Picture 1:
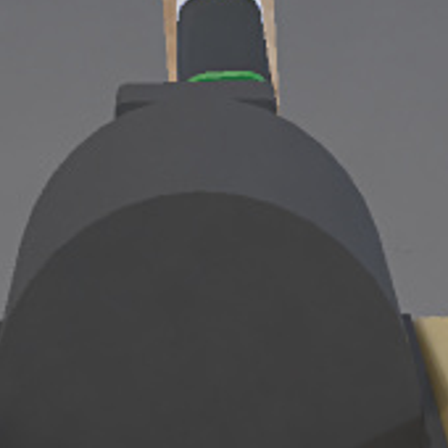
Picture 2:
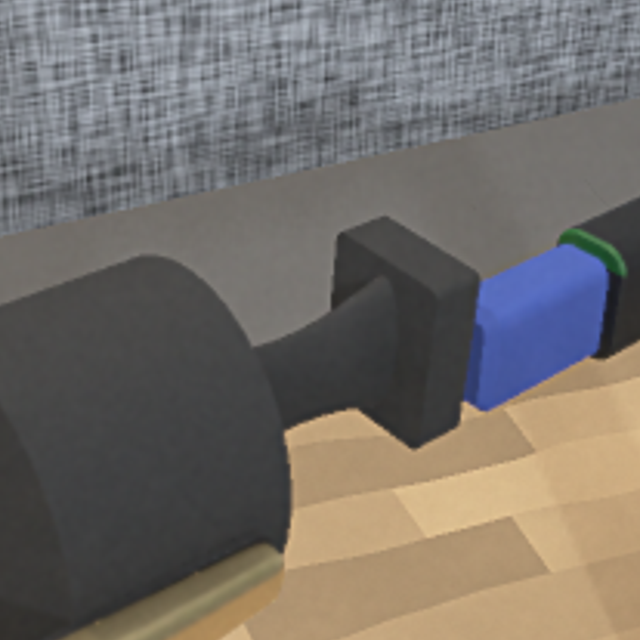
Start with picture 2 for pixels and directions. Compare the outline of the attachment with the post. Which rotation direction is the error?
Clockwise
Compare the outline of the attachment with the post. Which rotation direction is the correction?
Counterclockwise
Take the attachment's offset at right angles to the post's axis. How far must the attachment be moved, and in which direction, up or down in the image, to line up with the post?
7.6 mm down
